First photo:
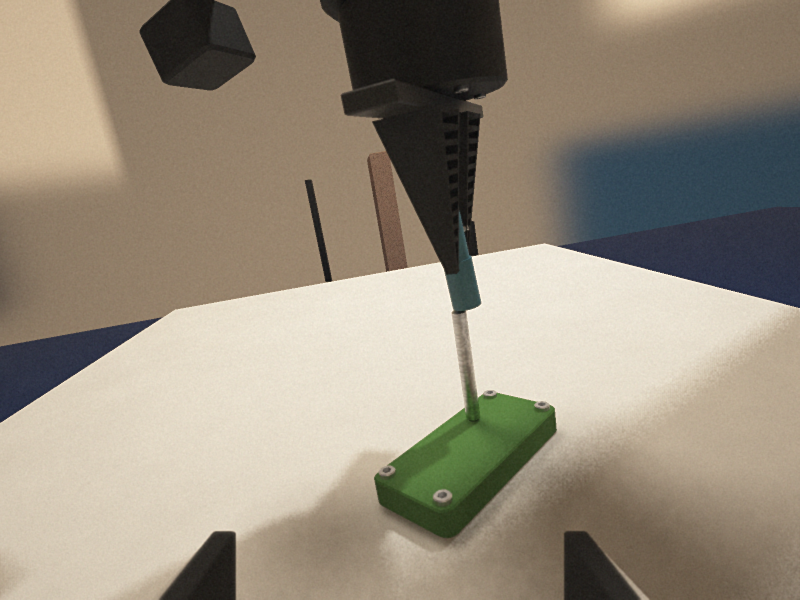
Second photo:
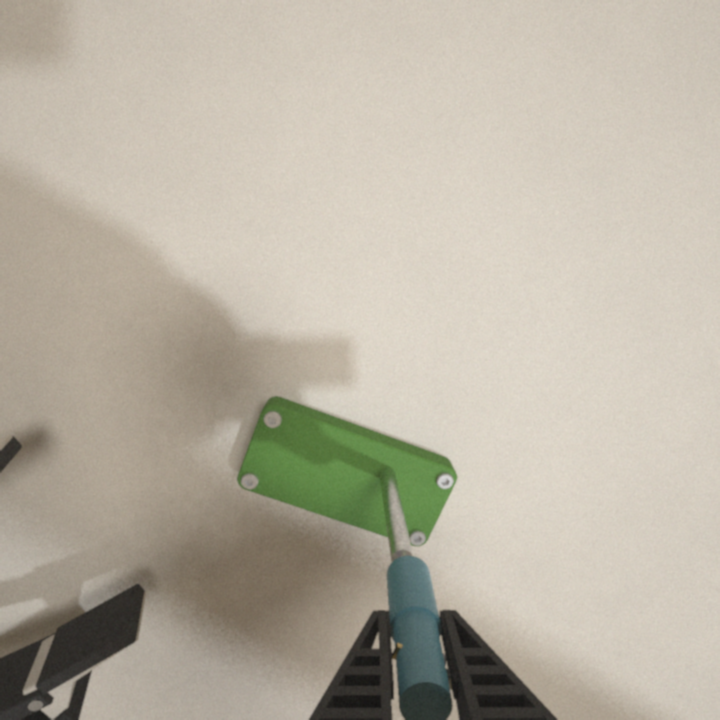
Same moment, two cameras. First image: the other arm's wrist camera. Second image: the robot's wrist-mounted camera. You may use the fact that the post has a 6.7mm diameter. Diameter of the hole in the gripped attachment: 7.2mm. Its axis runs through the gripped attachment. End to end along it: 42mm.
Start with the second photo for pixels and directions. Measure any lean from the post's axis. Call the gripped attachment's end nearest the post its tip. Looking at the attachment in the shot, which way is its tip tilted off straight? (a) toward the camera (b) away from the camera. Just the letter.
b
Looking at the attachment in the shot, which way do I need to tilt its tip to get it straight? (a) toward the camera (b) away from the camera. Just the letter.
a
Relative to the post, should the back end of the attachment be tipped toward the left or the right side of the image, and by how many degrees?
Toward the right side, 2 degrees
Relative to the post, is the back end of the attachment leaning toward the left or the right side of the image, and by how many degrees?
Toward the left side, 2 degrees
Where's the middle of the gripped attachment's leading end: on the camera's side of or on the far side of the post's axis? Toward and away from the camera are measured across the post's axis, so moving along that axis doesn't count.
Far side
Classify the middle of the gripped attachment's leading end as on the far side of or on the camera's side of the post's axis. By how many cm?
0.39 cm to the far side
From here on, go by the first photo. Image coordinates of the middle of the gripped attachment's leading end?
(467, 306)
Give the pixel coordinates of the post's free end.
(458, 309)
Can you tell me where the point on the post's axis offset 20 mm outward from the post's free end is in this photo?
(452, 264)
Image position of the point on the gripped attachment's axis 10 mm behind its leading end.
(462, 284)
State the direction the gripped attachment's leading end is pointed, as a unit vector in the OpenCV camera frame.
[0.24, 0.94, 0.25]
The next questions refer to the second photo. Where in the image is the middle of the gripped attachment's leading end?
(408, 574)
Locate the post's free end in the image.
(402, 562)
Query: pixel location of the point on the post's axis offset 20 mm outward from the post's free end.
(412, 616)
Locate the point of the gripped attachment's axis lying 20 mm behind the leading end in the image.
(415, 625)
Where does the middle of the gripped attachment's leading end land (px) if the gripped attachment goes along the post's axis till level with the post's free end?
(407, 573)
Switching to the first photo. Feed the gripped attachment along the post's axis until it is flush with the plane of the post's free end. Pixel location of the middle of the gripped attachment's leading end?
(467, 307)
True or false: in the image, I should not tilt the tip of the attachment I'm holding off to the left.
False
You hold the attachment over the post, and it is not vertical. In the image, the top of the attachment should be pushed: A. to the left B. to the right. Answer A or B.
B
